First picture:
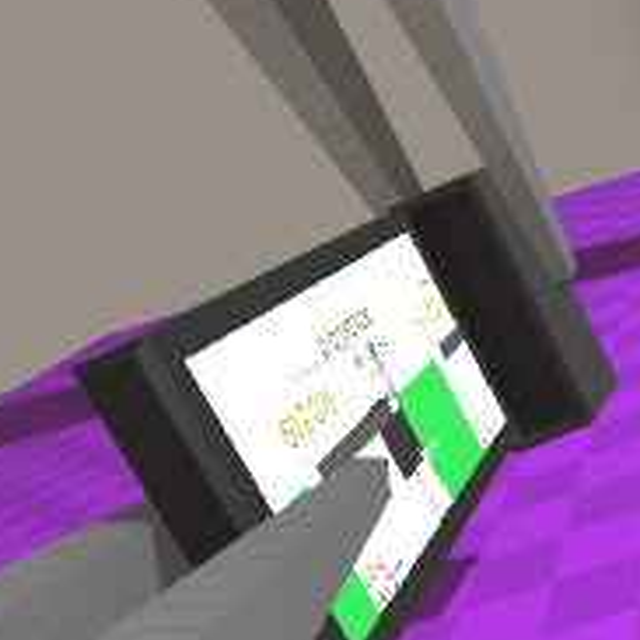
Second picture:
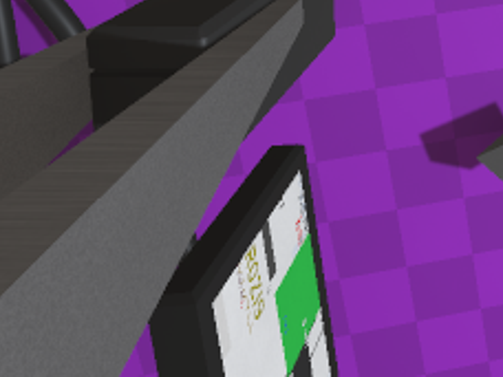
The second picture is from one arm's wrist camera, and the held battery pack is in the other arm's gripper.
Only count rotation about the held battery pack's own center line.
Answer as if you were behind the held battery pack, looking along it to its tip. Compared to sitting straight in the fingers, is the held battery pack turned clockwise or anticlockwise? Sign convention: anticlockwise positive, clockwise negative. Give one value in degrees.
23
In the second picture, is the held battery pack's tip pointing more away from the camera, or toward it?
Toward
